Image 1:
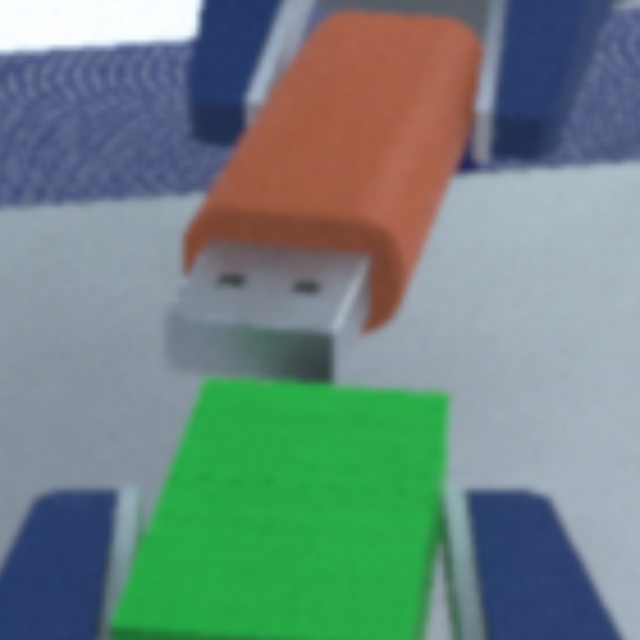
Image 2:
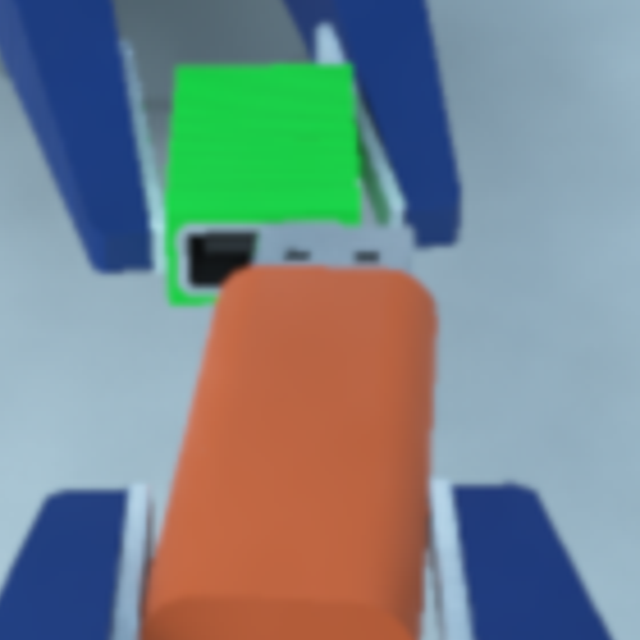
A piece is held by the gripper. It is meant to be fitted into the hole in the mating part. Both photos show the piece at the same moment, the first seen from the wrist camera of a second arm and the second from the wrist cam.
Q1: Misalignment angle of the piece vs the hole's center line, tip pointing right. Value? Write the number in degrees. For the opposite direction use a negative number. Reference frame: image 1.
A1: -4.3
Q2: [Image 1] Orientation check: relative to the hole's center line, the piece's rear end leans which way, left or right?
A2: Right
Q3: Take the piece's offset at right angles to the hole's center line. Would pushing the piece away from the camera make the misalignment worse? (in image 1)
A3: No
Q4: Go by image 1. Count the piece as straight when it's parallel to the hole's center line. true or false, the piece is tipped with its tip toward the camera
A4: false
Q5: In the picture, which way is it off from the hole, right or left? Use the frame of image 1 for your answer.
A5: left
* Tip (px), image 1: (249, 351)
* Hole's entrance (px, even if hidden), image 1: (326, 442)
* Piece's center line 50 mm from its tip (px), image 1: (388, 81)
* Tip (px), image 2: (336, 250)
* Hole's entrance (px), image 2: (263, 258)
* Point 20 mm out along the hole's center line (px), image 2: (262, 389)
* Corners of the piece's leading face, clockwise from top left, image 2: (260, 222), (414, 226), (412, 278), (261, 274)
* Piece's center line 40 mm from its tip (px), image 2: (295, 534)
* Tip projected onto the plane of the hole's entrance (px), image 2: (335, 218)
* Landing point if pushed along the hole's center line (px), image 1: (237, 388)
